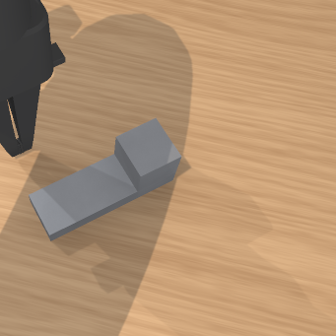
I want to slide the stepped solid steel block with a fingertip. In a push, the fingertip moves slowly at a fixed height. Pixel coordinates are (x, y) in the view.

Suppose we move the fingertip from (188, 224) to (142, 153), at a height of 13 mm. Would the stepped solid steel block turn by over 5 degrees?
Yes.
